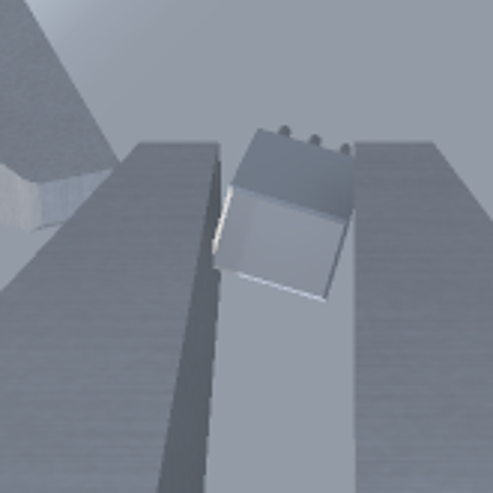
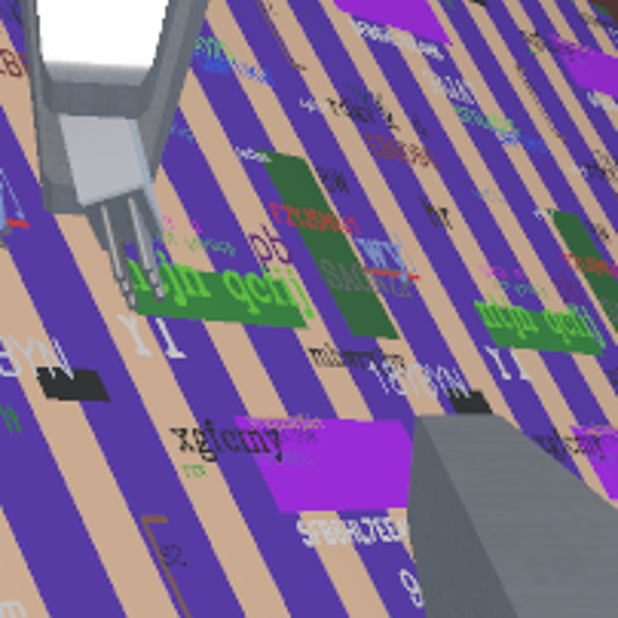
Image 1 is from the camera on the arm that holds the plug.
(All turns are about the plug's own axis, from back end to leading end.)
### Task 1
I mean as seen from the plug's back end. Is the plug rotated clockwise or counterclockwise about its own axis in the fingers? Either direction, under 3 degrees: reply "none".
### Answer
Clockwise
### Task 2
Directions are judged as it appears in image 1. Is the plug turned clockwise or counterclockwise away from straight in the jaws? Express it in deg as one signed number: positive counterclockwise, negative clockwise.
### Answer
-16
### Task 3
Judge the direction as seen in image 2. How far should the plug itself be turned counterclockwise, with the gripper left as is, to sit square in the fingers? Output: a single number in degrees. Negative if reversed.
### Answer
-16
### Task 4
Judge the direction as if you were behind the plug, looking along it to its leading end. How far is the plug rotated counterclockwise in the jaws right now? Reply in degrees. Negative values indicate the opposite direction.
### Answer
-16
